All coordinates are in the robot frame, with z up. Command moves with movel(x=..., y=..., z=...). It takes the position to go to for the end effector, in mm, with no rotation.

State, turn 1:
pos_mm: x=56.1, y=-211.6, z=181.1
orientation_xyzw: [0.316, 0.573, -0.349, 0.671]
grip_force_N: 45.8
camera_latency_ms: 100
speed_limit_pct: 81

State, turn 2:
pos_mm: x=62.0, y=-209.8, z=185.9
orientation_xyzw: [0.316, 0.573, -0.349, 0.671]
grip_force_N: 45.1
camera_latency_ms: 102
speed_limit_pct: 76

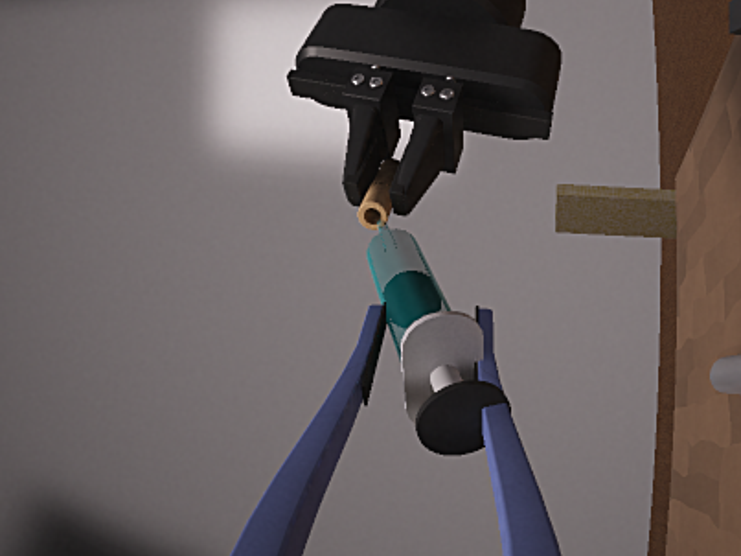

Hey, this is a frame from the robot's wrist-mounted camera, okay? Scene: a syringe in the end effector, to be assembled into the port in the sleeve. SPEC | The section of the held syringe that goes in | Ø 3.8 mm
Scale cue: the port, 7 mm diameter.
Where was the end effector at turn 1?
x=56.1, y=-211.6, z=181.1

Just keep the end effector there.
movel(x=62.0, y=-209.8, z=185.9)
